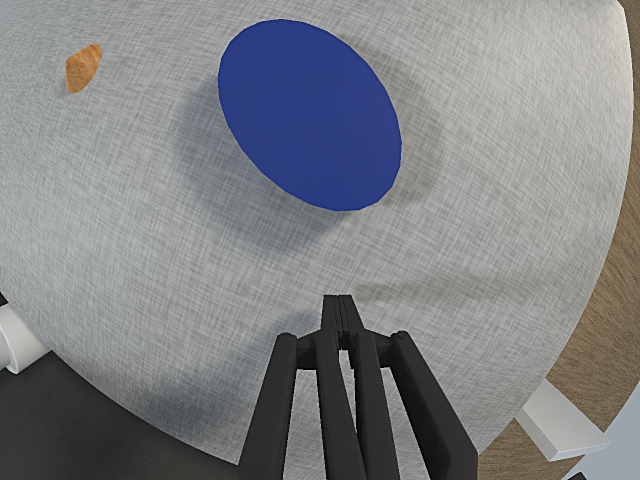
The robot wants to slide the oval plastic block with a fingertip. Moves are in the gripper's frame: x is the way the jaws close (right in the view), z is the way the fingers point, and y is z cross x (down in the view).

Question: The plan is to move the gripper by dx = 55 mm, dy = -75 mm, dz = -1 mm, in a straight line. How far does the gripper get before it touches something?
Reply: All the way
